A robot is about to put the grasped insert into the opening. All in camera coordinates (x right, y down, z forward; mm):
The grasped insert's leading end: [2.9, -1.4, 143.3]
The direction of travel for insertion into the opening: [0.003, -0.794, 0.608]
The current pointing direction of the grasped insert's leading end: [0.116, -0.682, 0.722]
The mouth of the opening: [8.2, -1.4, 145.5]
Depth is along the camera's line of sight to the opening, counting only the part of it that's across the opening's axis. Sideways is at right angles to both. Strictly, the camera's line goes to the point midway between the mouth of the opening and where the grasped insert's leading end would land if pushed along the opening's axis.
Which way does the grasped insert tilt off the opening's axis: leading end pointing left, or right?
right
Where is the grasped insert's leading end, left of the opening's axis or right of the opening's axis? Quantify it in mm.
left, 5 mm
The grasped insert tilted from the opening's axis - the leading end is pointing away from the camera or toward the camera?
away
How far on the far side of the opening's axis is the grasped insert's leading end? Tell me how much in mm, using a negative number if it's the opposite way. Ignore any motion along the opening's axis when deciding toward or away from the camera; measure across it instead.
-2
